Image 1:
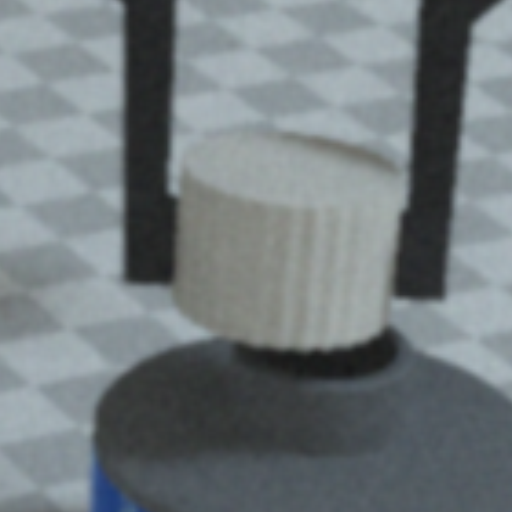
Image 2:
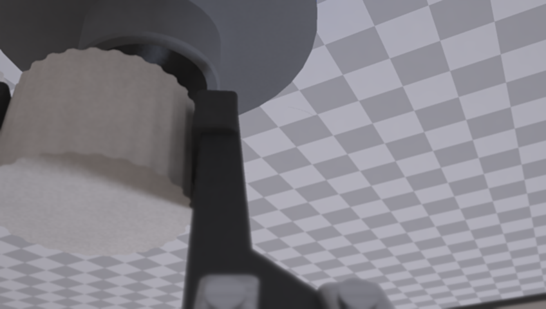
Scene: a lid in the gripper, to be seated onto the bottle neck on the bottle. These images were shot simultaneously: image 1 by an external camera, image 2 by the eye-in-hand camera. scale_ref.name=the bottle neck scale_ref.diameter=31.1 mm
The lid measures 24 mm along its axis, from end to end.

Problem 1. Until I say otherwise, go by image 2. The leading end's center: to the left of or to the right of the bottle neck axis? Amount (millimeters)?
Left, 7.3 mm
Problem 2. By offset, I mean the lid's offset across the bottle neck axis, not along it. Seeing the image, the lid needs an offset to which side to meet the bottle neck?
The right
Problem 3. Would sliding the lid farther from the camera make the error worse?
Yes
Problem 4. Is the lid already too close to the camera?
No
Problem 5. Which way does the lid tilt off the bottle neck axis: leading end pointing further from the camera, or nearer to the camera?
Further
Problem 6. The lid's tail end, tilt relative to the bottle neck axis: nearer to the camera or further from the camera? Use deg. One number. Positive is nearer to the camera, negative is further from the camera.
5.0
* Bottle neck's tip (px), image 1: (323,345)
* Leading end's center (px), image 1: (280,307)
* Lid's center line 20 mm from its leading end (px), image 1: (291,191)
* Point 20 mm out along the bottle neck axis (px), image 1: (332,235)
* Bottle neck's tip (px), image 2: (148,85)
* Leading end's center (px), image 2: (108,114)
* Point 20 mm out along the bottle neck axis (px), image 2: (139,164)
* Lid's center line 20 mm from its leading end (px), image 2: (95,194)
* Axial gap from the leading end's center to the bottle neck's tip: 7.1 mm
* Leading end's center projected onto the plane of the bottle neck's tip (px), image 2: (113,88)
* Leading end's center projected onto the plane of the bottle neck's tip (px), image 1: (277,345)
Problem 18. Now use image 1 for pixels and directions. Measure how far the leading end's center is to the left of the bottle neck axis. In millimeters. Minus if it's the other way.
7.7
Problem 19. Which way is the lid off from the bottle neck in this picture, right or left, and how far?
Left, 7.7 mm
